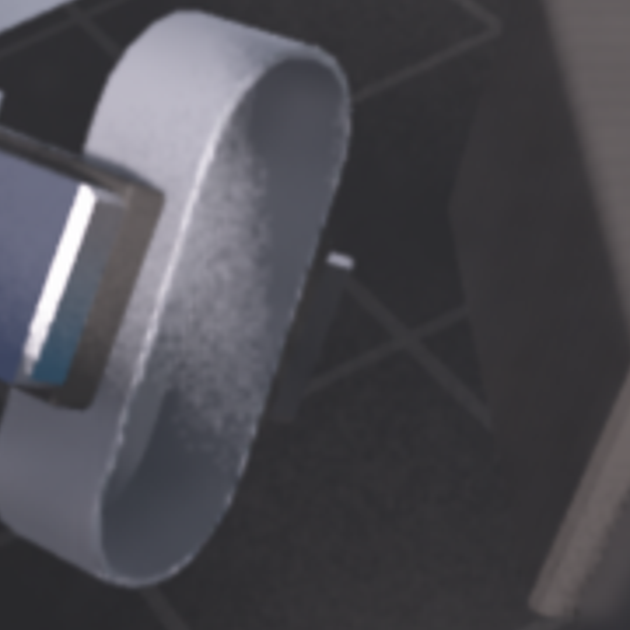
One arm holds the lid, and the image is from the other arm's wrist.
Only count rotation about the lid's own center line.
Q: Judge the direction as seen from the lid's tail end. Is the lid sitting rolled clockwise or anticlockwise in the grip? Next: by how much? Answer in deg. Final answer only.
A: 5 degrees clockwise
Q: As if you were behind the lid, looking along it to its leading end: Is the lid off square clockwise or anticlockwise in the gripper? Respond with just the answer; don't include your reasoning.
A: clockwise
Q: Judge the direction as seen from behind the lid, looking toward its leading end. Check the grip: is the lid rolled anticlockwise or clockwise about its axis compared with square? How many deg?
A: 5 degrees clockwise
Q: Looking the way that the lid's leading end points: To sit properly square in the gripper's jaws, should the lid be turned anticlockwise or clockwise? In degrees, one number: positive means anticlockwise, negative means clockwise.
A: 5
